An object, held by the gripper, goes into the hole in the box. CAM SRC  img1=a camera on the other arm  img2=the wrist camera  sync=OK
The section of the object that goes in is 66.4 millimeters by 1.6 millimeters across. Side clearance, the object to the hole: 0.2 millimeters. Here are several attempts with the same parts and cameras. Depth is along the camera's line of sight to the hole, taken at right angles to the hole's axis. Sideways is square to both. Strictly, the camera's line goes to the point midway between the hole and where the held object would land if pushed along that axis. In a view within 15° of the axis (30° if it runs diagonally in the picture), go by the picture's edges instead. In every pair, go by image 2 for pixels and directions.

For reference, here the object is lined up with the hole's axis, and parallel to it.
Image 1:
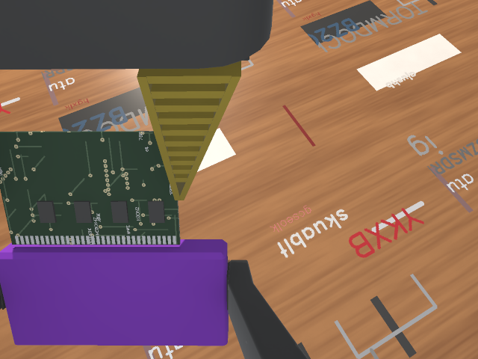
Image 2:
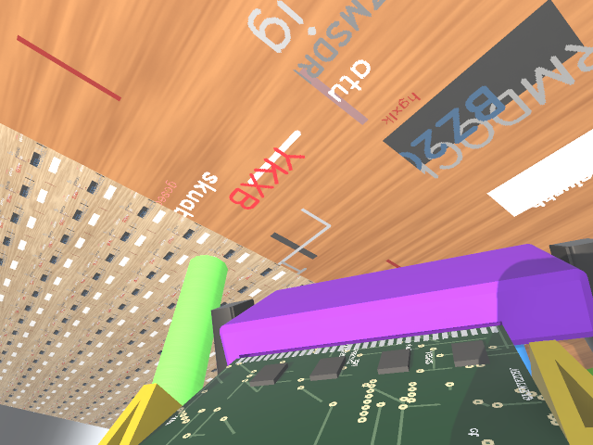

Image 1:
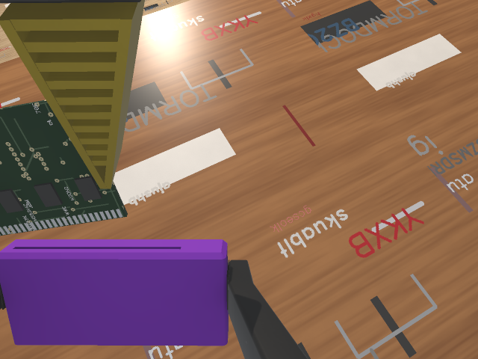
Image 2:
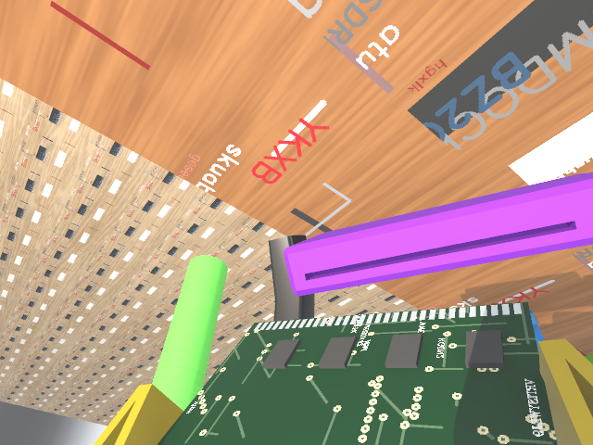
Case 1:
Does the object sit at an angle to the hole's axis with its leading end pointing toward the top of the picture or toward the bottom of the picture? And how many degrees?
up, 18°
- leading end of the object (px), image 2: [368, 316]
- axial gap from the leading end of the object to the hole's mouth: 13.0 mm

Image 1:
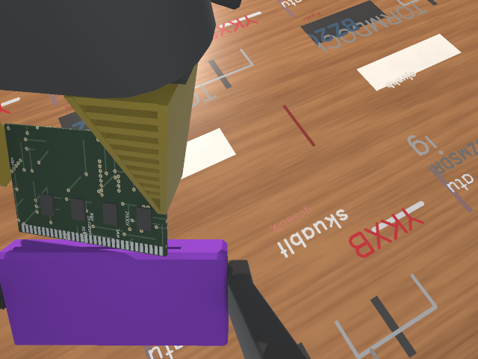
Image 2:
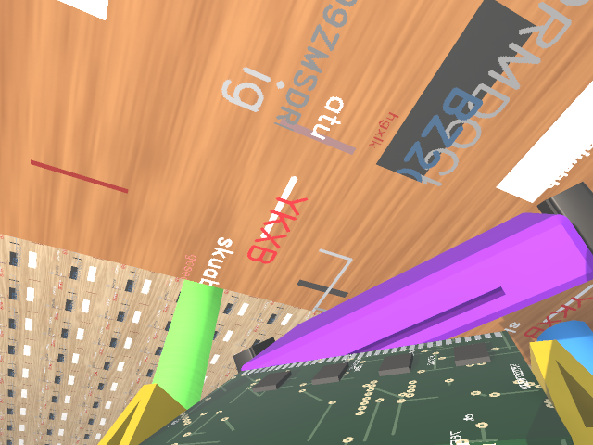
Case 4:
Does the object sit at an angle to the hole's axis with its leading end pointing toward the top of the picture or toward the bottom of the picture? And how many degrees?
down, 3°
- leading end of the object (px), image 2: [359, 356]
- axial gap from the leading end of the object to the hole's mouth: 2.2 mm
